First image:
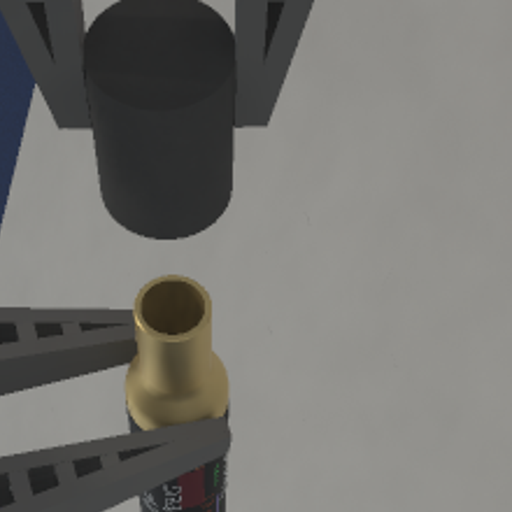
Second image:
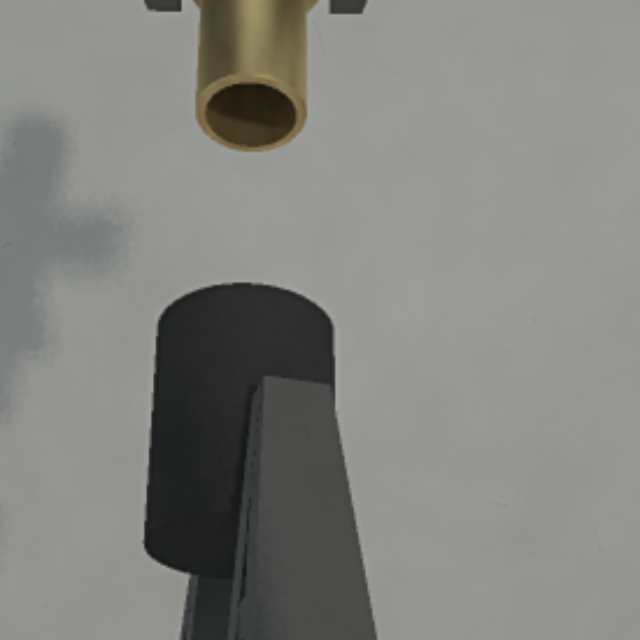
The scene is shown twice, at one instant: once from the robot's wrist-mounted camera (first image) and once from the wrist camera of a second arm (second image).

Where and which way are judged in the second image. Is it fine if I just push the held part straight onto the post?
Yes. It's lined up and straight, so guide it straight on.
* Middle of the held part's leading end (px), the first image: [166, 186]
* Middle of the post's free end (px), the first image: [172, 307]
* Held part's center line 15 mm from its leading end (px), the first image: [161, 96]
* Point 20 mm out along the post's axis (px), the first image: [168, 218]
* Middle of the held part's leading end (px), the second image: [246, 331]
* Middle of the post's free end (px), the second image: [251, 115]
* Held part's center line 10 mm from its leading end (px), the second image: [243, 426]
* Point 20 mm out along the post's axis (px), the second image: [247, 277]
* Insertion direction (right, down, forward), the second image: [-0.01, -0.90, 0.43]
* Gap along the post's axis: 26.0 mm
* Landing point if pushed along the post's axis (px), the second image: [251, 115]
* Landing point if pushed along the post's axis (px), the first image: [172, 307]

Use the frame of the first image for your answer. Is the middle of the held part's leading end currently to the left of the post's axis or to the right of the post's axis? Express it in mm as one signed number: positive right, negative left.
0.0

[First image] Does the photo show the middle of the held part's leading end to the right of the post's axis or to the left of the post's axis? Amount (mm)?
0.0 mm
